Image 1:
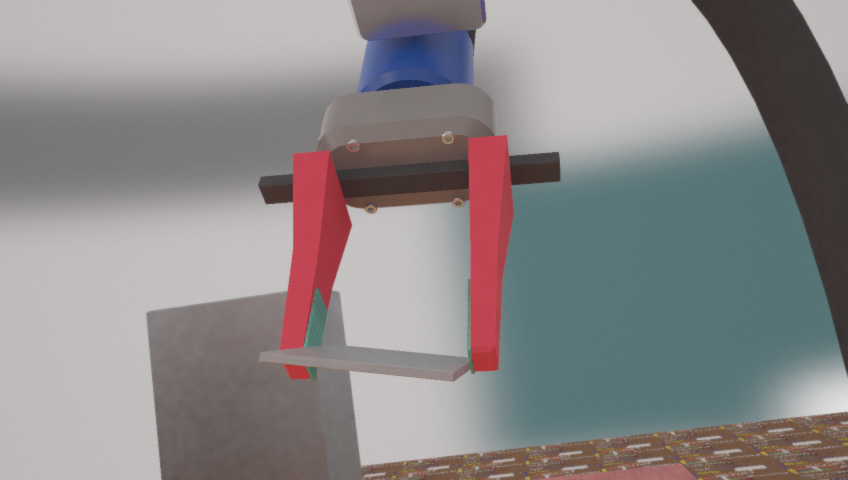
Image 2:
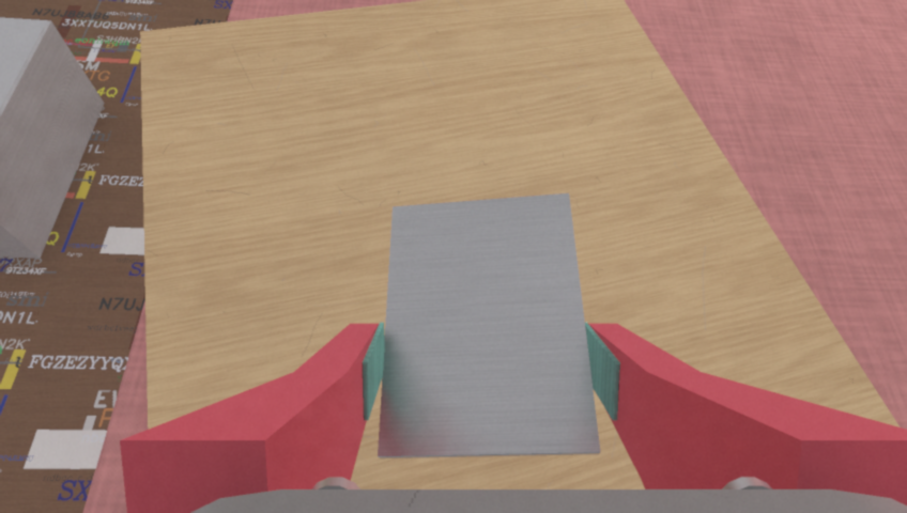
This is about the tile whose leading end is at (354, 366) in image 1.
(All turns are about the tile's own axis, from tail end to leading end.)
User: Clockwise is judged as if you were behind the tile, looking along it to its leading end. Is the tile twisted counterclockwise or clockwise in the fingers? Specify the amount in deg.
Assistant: 8° counterclockwise
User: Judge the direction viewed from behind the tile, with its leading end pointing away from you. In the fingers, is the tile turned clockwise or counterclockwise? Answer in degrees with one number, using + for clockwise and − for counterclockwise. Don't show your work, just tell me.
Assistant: -8
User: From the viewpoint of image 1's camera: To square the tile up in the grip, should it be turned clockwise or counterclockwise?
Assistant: counterclockwise
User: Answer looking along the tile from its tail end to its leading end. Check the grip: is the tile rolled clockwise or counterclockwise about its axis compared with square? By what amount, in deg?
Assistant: 8° counterclockwise
